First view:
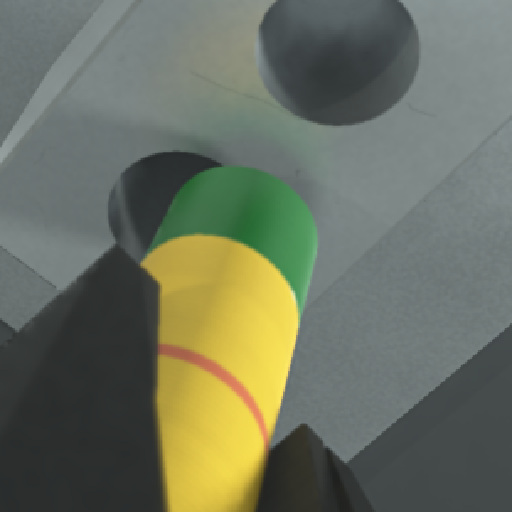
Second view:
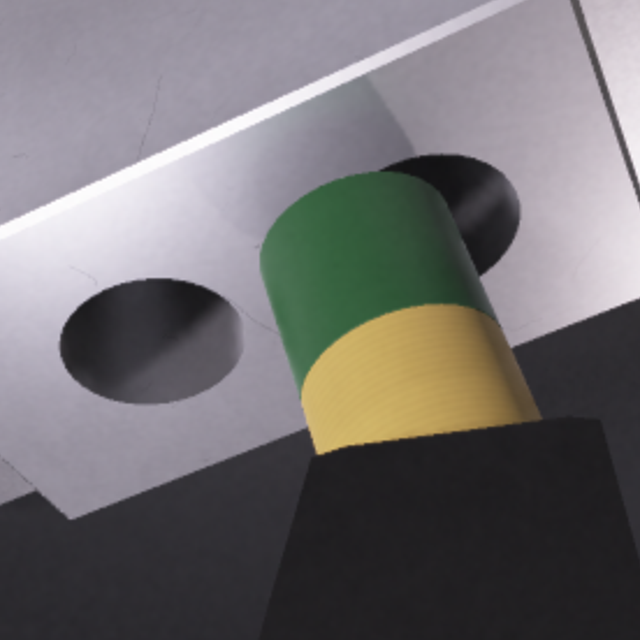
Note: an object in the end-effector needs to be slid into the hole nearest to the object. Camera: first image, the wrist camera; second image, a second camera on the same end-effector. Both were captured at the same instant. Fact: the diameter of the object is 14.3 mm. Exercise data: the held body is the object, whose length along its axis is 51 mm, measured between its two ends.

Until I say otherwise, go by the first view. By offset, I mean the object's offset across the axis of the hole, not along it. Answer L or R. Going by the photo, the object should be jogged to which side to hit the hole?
L

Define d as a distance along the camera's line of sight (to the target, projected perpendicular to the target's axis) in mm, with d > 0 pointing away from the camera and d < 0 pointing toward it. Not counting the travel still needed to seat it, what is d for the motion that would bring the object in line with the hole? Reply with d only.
1.7

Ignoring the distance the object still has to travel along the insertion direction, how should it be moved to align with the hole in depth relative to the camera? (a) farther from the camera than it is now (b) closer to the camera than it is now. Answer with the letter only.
a

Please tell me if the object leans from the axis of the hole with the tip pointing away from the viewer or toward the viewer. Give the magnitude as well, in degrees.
toward, 1°

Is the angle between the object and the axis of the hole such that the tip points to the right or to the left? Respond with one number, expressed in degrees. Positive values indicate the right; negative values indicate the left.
7

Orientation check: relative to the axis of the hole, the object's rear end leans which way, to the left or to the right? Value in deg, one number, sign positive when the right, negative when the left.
-7

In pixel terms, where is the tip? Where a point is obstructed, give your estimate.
[242, 231]

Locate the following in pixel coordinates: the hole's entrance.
[180, 217]

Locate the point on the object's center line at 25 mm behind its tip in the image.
[176, 409]

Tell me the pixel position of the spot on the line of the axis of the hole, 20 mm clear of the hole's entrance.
[149, 347]

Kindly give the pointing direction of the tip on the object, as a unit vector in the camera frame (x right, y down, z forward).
[0.28, -0.32, 0.90]

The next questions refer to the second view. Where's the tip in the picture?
[353, 242]

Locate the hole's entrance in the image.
[424, 230]

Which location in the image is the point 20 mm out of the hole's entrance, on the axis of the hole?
[483, 437]

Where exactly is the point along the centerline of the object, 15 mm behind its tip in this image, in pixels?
[415, 404]

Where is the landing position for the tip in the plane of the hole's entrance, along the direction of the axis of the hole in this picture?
[347, 215]

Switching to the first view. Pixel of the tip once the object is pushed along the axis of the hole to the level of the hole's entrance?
[244, 215]

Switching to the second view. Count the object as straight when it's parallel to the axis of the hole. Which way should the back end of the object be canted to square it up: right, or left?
It should be canted left.

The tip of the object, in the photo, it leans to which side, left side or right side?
left
